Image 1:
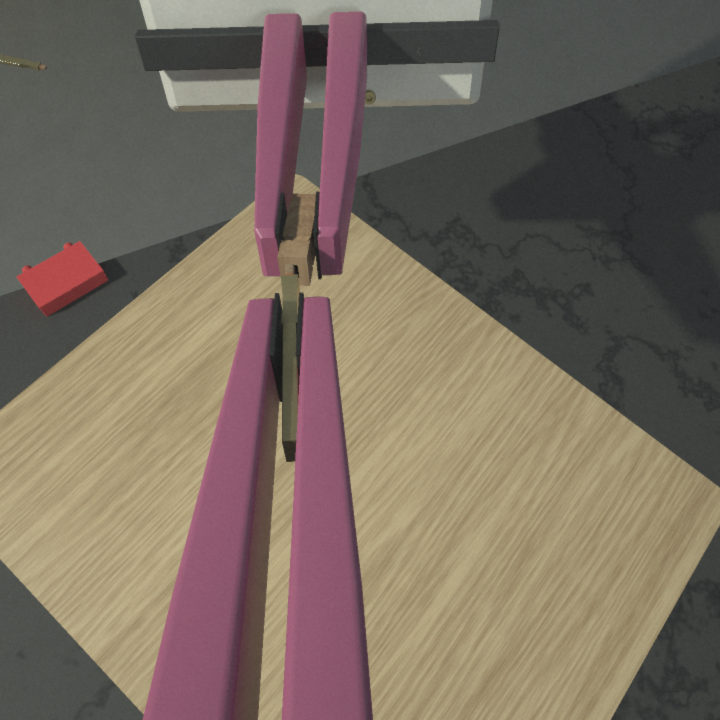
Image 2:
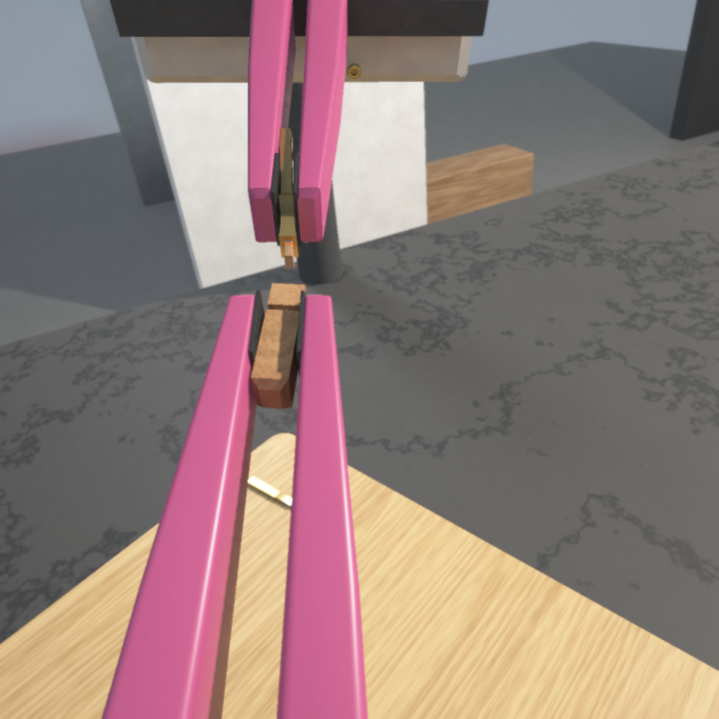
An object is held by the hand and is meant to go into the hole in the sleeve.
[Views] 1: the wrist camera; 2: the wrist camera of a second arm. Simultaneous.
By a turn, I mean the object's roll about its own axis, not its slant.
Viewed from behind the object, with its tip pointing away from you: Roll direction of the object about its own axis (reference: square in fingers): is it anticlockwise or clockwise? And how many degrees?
0°
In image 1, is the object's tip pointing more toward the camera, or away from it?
away
